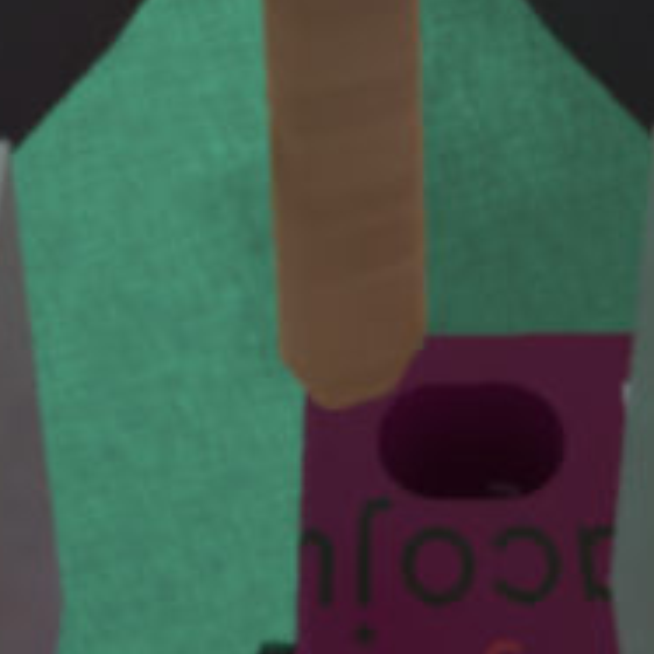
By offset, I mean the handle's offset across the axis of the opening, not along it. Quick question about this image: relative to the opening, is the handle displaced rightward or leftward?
It's displaced leftward.
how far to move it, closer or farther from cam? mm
farther, 3.0 mm
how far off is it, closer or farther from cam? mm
closer, 3.0 mm
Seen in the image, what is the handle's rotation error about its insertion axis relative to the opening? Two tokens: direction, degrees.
anticlockwise 20
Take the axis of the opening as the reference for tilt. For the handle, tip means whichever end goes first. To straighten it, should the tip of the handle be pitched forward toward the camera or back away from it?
The tip should be pitched back away from the camera.
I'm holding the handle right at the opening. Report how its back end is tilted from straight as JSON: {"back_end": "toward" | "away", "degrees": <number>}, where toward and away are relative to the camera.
{"back_end": "away", "degrees": 7}
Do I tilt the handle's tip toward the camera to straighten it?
No.
